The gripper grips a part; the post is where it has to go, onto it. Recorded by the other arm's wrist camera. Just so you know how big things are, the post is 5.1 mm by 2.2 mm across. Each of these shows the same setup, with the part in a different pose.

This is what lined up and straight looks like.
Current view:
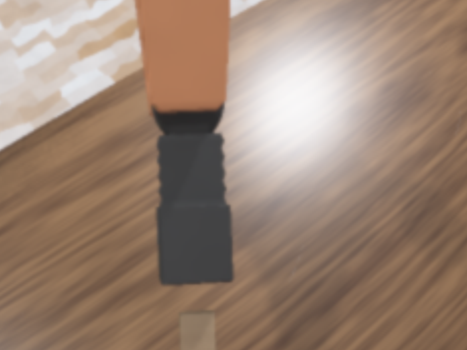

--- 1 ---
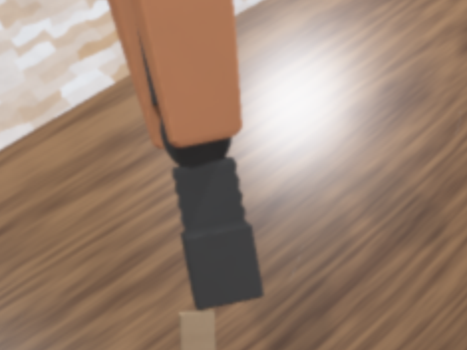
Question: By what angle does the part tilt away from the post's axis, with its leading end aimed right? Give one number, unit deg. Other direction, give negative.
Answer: 8

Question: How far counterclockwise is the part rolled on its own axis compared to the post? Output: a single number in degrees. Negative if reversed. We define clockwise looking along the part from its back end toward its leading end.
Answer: -1

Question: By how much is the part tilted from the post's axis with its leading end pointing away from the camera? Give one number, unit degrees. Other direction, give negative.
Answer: 5

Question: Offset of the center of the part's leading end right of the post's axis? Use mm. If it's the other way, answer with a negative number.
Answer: 4.8
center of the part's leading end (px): (227, 298)

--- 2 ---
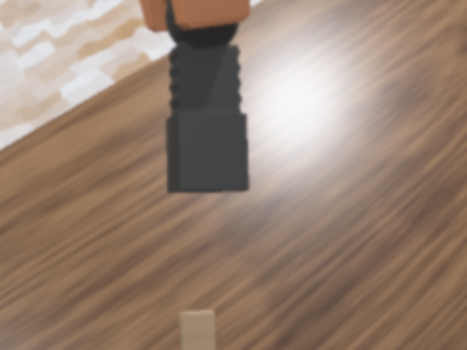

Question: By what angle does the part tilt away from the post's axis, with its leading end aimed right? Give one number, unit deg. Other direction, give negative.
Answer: -1

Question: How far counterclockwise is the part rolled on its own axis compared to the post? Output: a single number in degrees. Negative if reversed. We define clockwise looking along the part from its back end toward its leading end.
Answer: 10

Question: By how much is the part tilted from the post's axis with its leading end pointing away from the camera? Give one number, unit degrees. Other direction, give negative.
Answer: -2

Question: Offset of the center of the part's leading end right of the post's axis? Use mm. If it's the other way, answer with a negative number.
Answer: 2.3
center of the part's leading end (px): (207, 192)

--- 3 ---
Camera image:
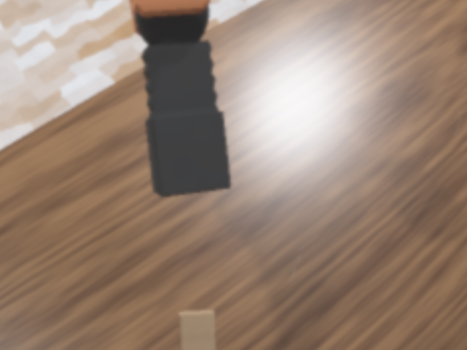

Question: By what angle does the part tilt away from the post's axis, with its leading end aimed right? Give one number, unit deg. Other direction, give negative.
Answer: 4

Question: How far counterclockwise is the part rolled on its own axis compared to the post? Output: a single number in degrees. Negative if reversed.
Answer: 6

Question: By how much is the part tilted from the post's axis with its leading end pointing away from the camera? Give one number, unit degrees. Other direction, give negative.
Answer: 6

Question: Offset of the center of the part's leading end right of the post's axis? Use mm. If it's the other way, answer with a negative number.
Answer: 0.0
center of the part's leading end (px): (191, 190)

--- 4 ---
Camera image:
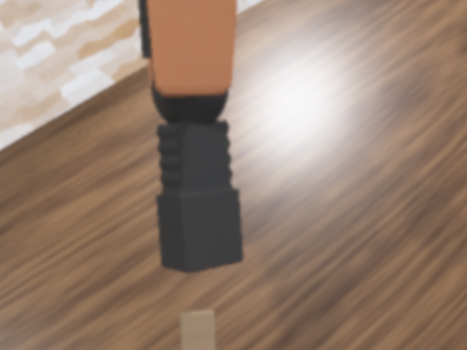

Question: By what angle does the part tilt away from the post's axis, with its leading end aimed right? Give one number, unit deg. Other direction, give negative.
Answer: 2

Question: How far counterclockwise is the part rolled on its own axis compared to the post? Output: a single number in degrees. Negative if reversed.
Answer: 28

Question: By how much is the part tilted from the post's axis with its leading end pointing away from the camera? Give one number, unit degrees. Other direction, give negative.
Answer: 4

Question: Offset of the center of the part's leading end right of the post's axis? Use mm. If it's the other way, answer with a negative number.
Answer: 1.1
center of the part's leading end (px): (202, 264)
